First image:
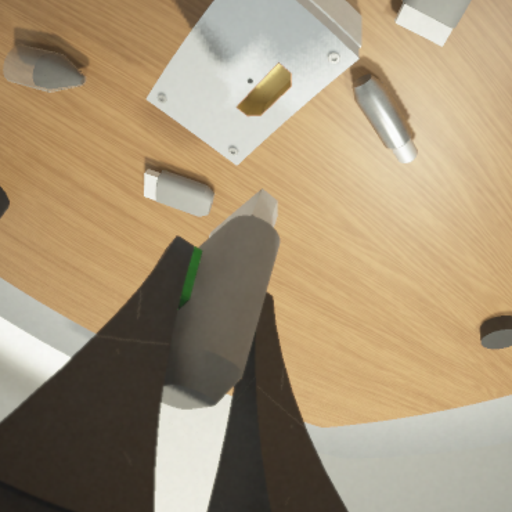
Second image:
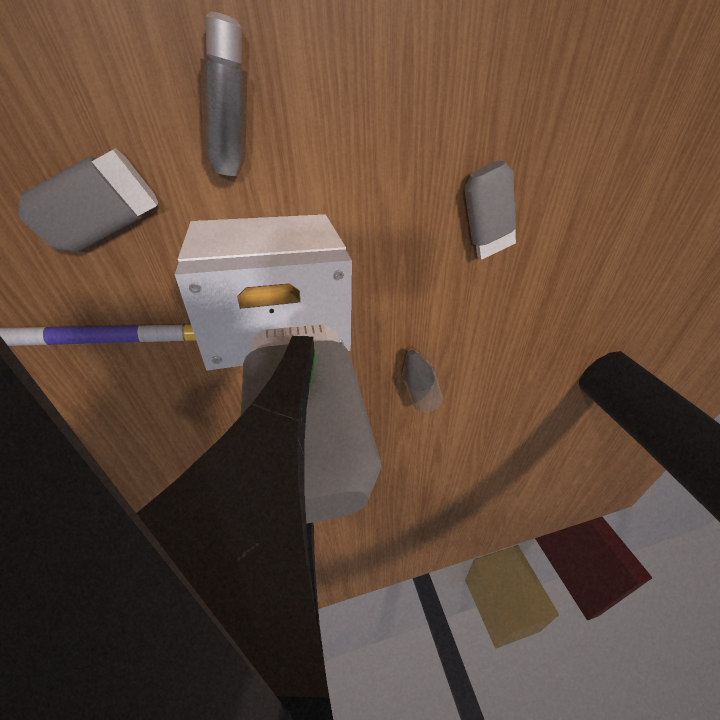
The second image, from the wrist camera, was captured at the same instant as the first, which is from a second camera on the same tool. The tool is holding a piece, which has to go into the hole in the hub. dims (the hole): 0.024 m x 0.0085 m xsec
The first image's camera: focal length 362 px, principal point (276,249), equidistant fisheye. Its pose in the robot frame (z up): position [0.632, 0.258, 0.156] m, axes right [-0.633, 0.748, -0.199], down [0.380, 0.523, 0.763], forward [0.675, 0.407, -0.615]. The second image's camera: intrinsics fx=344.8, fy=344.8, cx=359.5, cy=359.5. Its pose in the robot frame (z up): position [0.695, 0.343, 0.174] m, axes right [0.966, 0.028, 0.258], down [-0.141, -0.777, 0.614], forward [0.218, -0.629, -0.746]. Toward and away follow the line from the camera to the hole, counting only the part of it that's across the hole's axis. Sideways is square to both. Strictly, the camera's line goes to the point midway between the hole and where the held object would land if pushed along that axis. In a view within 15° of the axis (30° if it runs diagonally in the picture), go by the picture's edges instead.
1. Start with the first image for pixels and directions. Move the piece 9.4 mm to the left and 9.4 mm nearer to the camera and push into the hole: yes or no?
No. Swing the piece's tail end 3° further from the camera, pivoting on its tip. Then make that move, and slide it straight in.
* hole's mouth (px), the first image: (266,93)
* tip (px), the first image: (246,220)
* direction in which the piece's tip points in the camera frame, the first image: [0.21, -0.72, 0.67]
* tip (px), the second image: (294,338)
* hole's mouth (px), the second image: (269,295)
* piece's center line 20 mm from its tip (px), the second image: (301,389)
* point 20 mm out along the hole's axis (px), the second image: (272,321)
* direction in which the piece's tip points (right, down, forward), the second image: [-0.21, -0.66, 0.72]
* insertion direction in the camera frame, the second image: [-0.26, -0.61, 0.75]
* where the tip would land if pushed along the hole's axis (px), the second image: (280,266)
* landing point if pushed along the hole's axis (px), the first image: (281,124)
